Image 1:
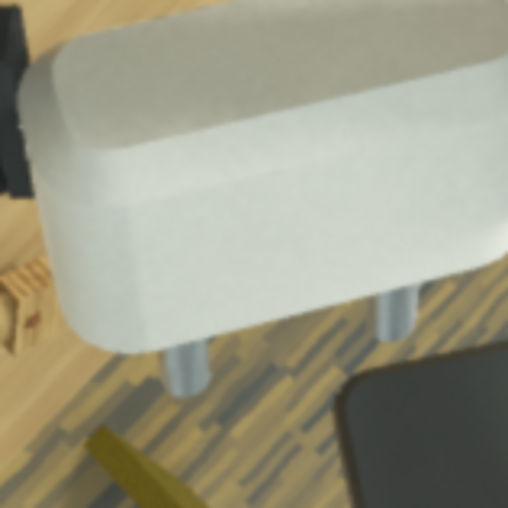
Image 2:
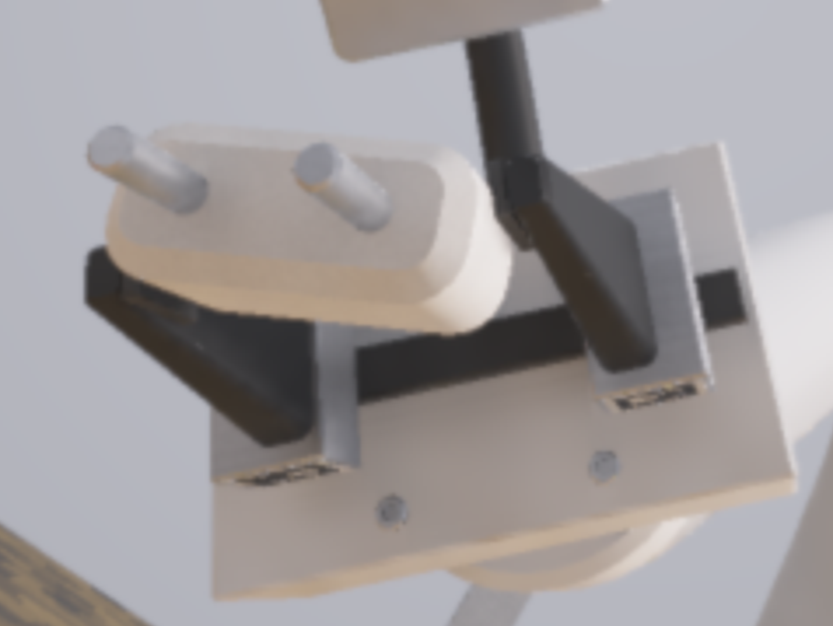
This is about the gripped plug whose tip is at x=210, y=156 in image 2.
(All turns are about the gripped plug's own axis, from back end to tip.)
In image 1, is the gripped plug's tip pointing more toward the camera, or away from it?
away
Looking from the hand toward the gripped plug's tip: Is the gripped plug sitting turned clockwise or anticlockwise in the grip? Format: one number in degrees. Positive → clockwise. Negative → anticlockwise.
-17
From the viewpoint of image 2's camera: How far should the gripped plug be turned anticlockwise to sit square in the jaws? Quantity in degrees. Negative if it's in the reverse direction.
17
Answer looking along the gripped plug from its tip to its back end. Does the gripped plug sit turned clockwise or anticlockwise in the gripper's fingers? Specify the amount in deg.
17° clockwise
